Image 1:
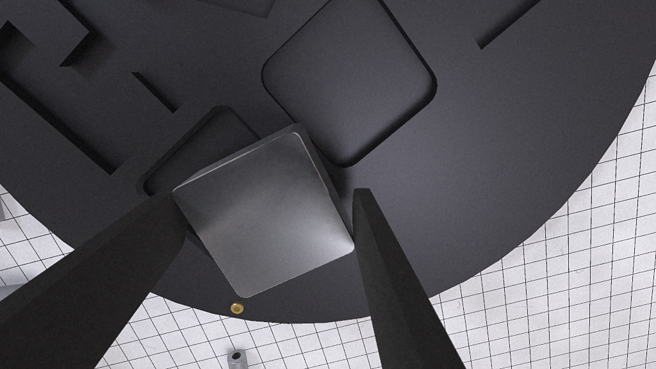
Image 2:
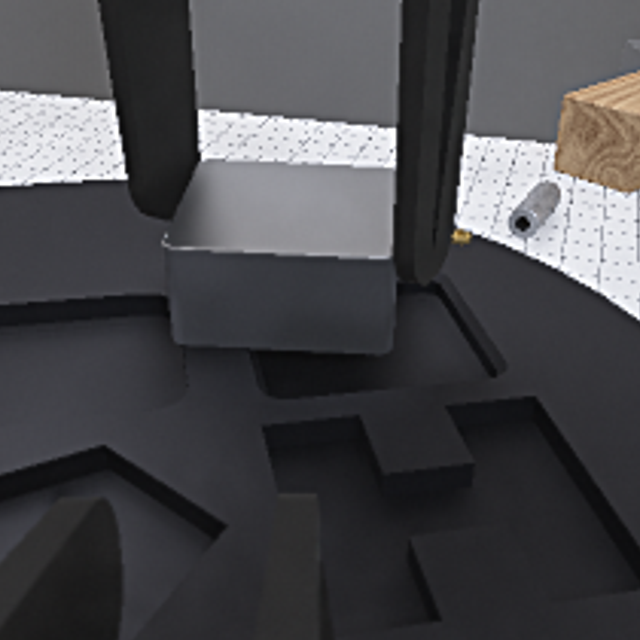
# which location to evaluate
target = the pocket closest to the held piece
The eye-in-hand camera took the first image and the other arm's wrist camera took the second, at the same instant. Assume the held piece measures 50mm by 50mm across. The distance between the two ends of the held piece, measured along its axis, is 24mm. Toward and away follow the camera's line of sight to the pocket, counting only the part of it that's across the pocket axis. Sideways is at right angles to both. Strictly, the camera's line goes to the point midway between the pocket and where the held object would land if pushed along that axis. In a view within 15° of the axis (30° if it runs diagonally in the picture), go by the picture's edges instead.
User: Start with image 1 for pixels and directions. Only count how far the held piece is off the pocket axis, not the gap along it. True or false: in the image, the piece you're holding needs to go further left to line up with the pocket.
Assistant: True
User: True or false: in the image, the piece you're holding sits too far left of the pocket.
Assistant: False
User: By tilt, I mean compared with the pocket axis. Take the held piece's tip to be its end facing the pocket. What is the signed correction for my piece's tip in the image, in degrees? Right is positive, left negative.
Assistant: -2.2°
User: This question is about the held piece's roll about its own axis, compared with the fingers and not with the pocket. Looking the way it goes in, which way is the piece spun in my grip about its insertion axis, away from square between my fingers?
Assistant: Counterclockwise
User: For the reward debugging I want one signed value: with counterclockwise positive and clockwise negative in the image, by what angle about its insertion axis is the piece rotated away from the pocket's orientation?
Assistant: -14.8°
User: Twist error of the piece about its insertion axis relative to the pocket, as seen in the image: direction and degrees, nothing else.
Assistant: clockwise 14.8°
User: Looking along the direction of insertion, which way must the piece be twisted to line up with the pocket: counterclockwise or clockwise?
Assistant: counterclockwise
